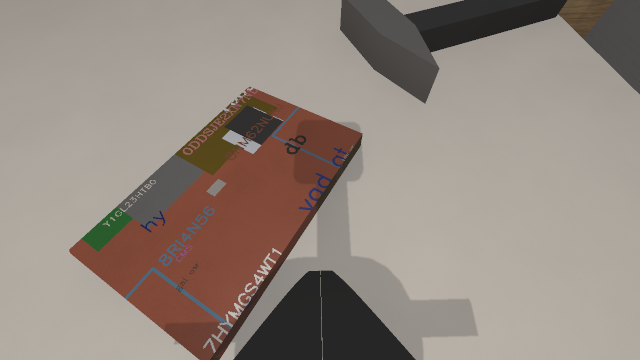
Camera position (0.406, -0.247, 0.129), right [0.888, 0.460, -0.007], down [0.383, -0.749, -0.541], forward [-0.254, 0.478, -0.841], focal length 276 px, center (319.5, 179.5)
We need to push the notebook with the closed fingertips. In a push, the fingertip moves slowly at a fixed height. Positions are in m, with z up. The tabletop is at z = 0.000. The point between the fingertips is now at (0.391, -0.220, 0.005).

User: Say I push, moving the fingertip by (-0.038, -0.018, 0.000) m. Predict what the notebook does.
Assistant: It slides, and turns clockwise by about 15° (seen from above).

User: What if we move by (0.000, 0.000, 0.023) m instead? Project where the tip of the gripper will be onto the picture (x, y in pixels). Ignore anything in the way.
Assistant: (320, 259)

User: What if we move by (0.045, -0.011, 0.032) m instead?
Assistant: (445, 359)
